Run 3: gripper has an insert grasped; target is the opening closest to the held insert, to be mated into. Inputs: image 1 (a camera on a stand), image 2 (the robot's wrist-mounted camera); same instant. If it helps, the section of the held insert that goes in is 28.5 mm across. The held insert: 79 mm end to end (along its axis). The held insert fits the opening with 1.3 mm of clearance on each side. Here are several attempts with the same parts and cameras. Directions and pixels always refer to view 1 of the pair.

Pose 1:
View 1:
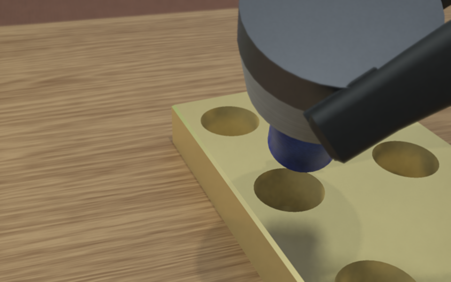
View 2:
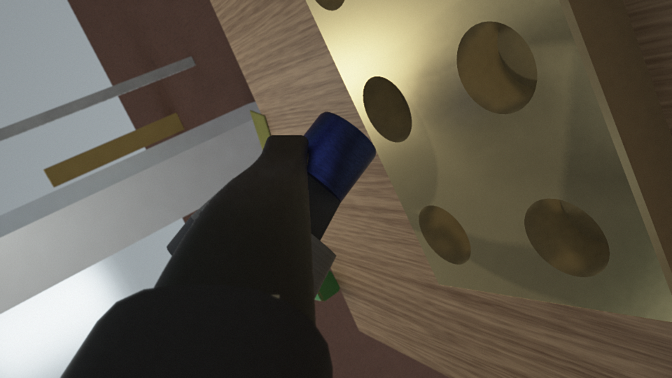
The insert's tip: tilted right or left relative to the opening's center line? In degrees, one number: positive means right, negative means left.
-4

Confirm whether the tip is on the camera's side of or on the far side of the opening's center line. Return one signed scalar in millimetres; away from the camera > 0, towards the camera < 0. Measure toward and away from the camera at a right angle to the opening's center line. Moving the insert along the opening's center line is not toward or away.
+0.7

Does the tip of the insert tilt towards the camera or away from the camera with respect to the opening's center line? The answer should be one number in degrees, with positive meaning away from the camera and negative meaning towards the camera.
+27

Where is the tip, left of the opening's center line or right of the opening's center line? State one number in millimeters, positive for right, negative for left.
+3.0

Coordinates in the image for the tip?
[301, 143]

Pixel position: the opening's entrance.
[289, 188]

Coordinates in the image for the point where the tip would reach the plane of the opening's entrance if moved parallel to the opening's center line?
[296, 188]

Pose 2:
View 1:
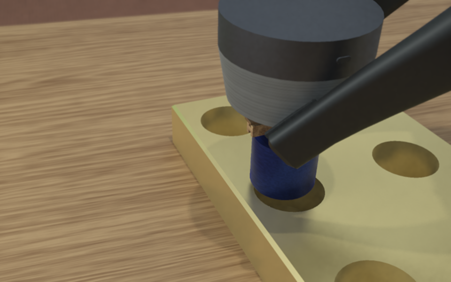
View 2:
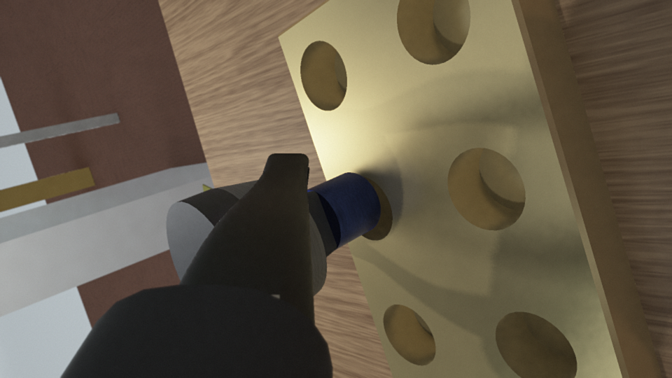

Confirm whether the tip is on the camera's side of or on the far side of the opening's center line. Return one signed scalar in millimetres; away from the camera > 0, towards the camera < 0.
+3.3

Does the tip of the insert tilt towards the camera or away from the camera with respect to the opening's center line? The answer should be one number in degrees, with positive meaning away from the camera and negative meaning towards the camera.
+2

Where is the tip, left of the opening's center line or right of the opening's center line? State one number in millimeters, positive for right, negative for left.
-3.5

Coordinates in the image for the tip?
[282, 179]

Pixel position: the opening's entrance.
[289, 188]

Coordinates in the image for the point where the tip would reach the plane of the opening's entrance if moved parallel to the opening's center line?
[281, 183]

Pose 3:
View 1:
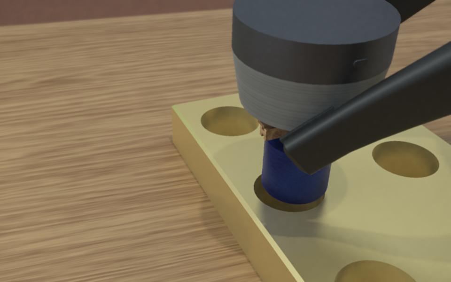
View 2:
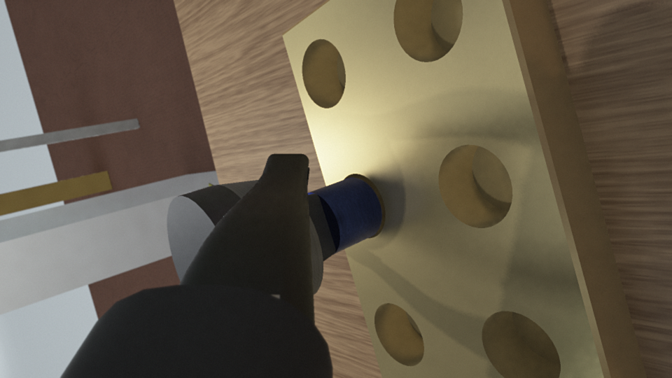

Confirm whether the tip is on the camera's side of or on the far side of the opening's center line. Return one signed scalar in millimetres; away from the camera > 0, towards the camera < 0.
+1.4

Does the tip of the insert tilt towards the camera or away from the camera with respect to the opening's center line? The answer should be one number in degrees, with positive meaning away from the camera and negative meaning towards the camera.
+2

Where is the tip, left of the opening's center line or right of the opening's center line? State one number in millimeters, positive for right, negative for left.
+1.8

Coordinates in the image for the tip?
[294, 183]

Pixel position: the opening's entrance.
[289, 188]

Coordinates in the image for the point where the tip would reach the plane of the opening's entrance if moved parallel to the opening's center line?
[293, 187]
